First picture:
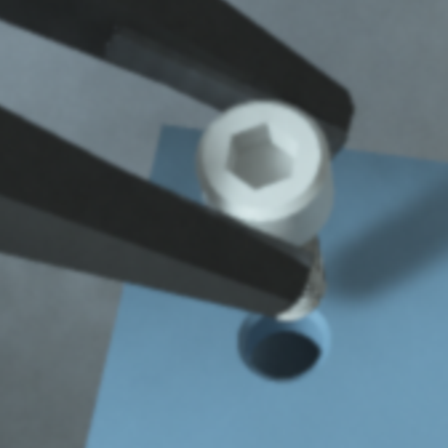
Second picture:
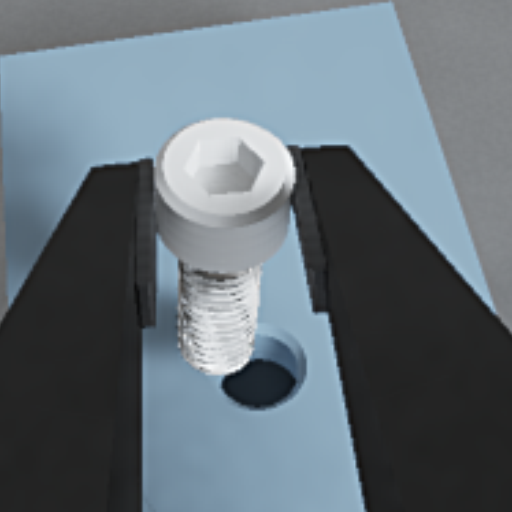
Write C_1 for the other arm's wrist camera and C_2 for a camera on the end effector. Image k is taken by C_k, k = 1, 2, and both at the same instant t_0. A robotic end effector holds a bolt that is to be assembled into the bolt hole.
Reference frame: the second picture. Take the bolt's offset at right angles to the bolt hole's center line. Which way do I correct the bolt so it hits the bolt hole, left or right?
right

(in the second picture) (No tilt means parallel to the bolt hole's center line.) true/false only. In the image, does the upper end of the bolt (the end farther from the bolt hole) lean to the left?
false

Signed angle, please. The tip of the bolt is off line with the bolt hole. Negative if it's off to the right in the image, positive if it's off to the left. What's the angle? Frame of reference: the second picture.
5°

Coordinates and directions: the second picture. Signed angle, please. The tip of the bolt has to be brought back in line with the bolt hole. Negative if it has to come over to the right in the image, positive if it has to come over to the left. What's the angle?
-5°
